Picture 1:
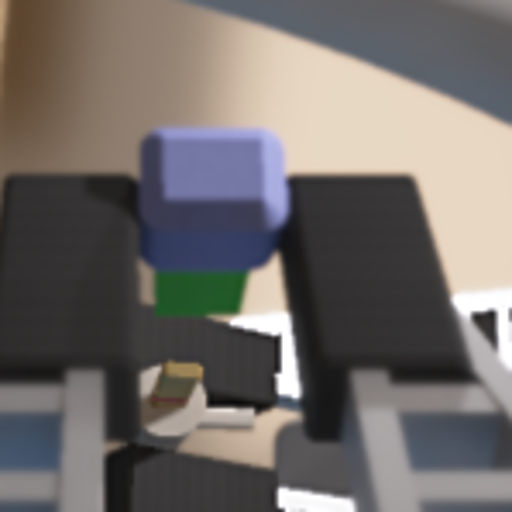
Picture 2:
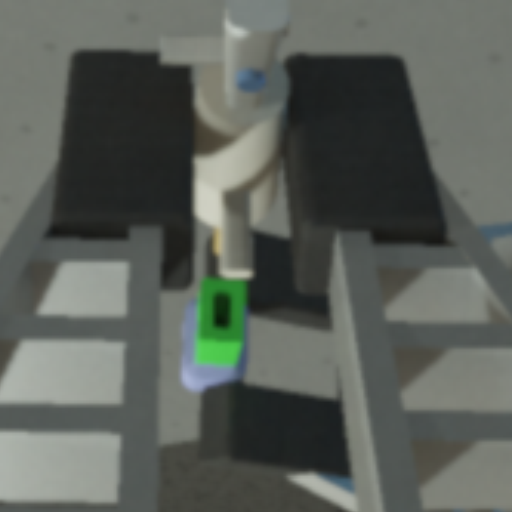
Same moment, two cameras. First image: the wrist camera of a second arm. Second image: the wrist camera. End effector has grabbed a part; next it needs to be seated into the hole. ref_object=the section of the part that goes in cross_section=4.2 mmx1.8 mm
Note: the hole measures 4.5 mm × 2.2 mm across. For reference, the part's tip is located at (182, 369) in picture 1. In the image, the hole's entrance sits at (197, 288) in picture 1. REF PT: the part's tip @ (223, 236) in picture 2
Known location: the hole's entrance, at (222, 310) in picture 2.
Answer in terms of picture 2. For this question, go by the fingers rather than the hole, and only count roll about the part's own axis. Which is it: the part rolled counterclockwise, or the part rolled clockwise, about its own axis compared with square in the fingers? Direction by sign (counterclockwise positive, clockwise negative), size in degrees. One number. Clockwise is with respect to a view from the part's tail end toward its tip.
0
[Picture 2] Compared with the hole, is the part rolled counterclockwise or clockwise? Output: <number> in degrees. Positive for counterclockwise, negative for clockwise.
2
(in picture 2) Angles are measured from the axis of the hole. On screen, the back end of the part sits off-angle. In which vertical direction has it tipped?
Up
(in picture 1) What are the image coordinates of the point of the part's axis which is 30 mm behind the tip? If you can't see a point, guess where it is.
(149, 440)
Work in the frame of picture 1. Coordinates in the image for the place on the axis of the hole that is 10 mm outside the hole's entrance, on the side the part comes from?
(191, 326)
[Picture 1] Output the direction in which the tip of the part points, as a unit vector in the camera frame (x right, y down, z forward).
[0.10, -0.36, -0.93]
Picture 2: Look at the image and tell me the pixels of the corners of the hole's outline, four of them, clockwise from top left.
(213, 290), (231, 291), (230, 329), (212, 328)
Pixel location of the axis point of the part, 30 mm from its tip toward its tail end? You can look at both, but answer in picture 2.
(244, 77)
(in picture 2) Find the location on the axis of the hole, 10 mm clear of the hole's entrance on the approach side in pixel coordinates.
(226, 287)
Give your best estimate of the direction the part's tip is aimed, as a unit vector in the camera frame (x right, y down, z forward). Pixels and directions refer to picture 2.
[0.00, 0.45, 0.89]
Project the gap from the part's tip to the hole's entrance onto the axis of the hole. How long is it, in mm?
27.5 mm
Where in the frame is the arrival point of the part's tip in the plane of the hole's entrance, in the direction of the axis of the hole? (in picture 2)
(211, 308)
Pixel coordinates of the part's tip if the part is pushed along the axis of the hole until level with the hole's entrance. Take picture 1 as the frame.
(195, 274)
